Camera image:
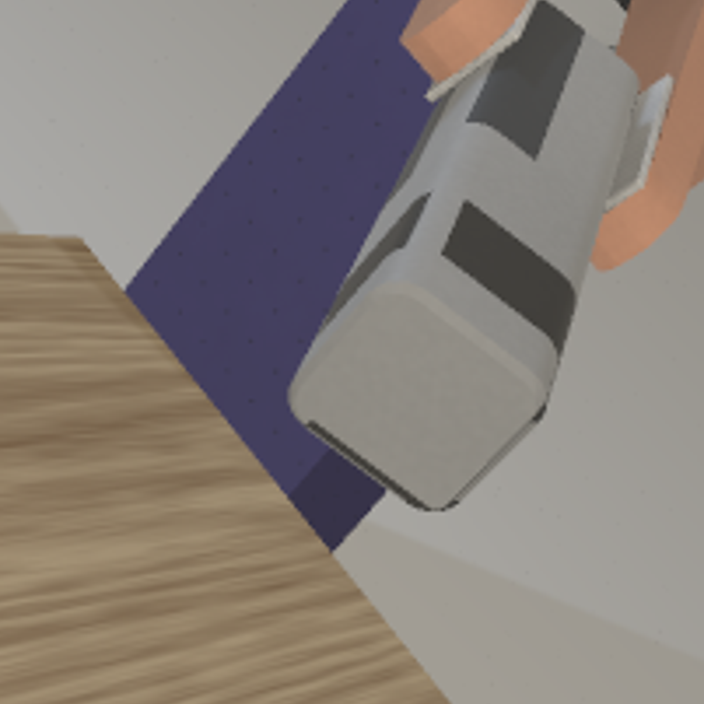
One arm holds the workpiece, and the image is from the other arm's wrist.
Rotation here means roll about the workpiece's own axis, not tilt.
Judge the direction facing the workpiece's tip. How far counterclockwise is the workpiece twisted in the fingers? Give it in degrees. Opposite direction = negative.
12.3
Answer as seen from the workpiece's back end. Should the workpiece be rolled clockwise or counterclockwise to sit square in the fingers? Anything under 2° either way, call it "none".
Counterclockwise
